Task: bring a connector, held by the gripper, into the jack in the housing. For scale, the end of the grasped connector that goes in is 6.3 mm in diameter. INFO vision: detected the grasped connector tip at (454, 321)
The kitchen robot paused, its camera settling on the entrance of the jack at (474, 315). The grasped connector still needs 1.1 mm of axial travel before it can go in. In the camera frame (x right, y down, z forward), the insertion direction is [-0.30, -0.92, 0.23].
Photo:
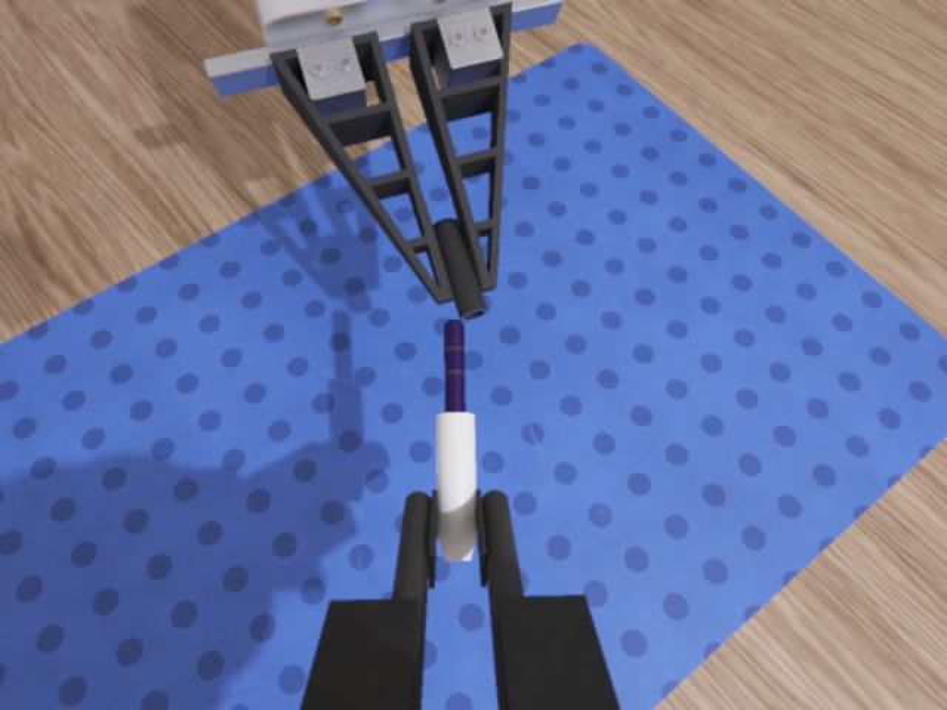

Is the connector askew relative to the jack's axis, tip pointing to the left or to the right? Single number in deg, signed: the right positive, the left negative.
16
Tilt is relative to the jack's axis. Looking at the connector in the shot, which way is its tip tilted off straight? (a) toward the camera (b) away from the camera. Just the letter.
b
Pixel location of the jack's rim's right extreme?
(484, 311)
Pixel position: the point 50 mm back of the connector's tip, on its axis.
(456, 483)
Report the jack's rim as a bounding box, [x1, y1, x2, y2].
[463, 310, 484, 319]
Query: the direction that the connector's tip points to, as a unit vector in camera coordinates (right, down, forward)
[-0.02, -0.96, 0.27]
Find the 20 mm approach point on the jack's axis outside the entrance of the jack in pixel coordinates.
(493, 373)
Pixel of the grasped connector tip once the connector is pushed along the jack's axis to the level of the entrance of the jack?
(452, 318)
